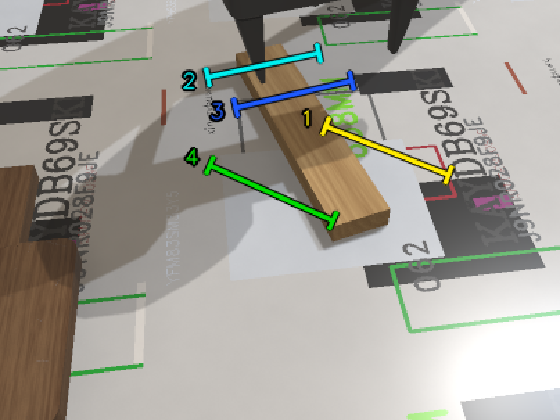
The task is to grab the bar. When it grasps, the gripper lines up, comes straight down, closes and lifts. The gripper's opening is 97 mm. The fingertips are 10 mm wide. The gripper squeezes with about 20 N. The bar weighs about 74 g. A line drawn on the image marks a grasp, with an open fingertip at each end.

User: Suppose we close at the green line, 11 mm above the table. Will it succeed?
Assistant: No.
